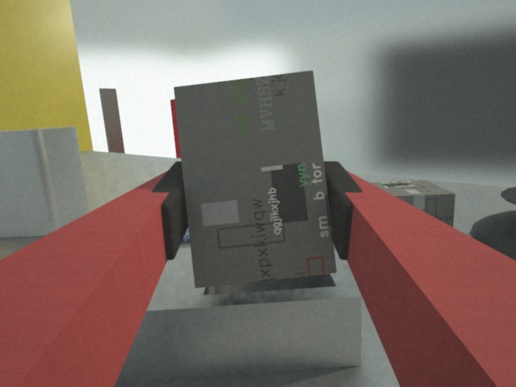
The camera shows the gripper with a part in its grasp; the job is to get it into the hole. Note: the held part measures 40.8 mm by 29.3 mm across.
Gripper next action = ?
Tilt the part's upper end 3 degrees right and 14 degrees to the near side, pivoting on its lower end. Move the part 14.6 mm to the far side. Then slide it straight in.
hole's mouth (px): (267, 268)
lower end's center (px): (265, 269)
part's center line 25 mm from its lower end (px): (257, 194)
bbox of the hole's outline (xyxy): [203, 248, 336, 295]
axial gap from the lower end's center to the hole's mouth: 6.7 mm
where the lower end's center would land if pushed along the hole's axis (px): (266, 288)
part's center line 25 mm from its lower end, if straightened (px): (261, 196)
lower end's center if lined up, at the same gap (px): (266, 252)
